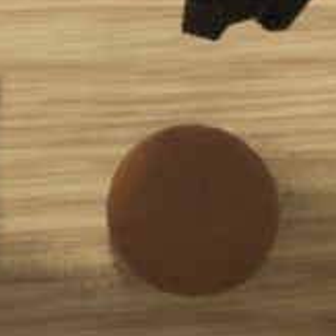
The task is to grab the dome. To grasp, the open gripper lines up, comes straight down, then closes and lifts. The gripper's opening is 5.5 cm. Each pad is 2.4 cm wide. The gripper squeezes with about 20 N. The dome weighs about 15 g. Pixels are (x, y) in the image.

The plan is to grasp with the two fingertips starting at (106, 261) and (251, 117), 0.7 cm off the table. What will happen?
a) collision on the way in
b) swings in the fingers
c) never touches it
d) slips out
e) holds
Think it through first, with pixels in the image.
Way in: clear.
The fingers overlap it by 1.6 cm from their tips.
Width at the pads: 4.3 cm
Once gripped, the pads press on it about 20° from head-on.
Weight: about 15 g
Center of mass: (194, 200), 0.5 cm horizontally from the middle of where it's gripped
The pads can hold that.
Answer: e
